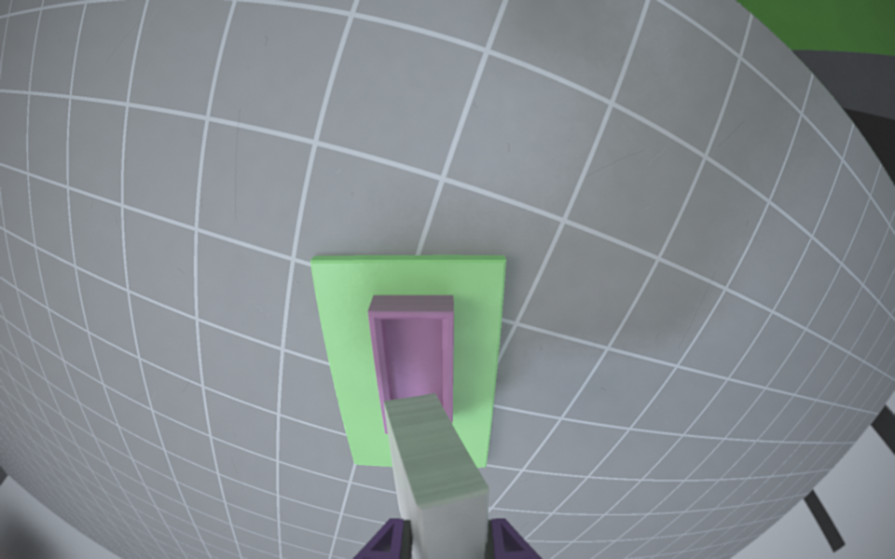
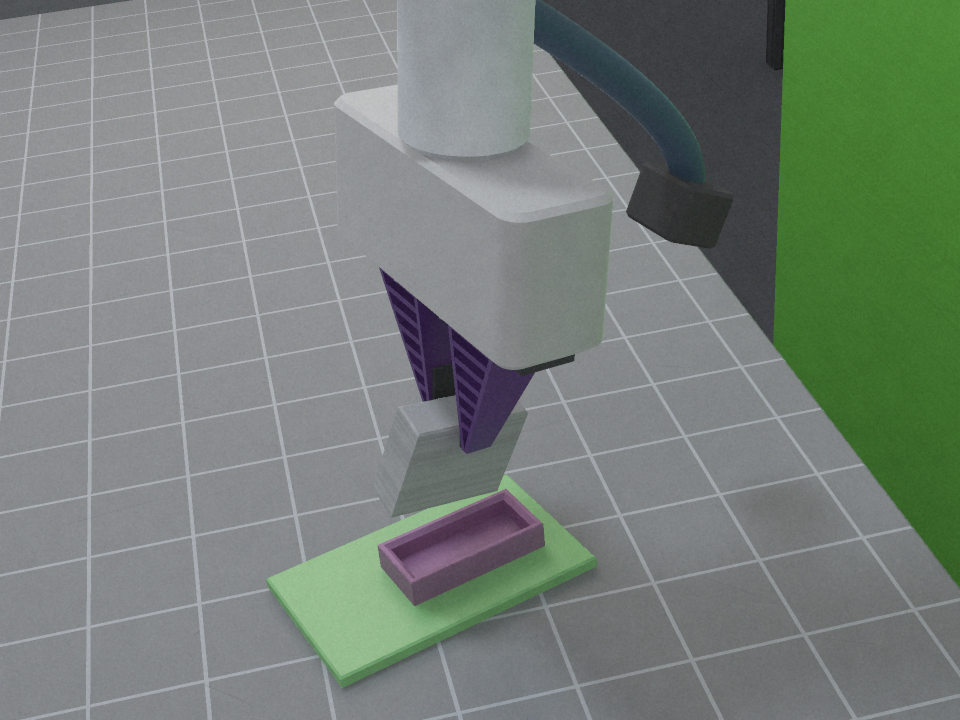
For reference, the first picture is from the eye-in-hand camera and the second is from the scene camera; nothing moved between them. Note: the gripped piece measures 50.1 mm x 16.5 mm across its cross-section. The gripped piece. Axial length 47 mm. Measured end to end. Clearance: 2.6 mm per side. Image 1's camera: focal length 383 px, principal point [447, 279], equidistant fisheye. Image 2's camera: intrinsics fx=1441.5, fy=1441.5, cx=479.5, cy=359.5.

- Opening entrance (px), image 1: [414, 382]
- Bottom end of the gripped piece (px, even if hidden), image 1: [414, 456]
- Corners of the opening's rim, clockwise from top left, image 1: [379, 322], [442, 322], [443, 429], [392, 428]
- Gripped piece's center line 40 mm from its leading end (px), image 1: [448, 542]
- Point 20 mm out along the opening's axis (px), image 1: [410, 420]
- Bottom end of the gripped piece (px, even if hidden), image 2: [435, 490]
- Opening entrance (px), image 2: [460, 533]
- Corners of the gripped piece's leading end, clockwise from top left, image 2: [374, 490], [476, 465], [493, 491], [391, 517]
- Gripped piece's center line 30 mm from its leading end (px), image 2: [453, 439]
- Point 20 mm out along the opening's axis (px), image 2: [456, 496]
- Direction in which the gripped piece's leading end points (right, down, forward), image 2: [-0.26, 0.73, 0.63]
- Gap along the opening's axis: 28.3 mm
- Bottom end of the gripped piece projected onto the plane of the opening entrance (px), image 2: [441, 544]
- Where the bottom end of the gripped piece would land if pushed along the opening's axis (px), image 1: [419, 400]

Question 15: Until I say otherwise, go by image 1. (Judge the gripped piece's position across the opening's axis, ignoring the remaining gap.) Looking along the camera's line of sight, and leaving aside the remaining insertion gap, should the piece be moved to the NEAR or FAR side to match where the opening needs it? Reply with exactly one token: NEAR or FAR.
NEAR

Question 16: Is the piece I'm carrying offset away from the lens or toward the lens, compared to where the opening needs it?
It's offset away from the lens.

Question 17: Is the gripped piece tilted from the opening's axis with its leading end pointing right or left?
Left

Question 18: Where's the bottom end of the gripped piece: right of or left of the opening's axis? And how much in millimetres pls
Right, 2.5 mm

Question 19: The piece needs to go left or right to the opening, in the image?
Left

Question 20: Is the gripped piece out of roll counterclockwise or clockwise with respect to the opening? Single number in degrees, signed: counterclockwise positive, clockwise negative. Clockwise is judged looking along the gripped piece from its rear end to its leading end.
0

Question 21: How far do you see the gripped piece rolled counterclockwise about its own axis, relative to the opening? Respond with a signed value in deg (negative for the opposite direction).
0

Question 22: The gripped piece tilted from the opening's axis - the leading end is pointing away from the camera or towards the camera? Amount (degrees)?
Away, 15 degrees

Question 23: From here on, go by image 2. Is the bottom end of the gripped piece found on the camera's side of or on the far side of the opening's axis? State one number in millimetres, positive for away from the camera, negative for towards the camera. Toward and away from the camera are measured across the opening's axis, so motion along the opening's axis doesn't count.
-5.5
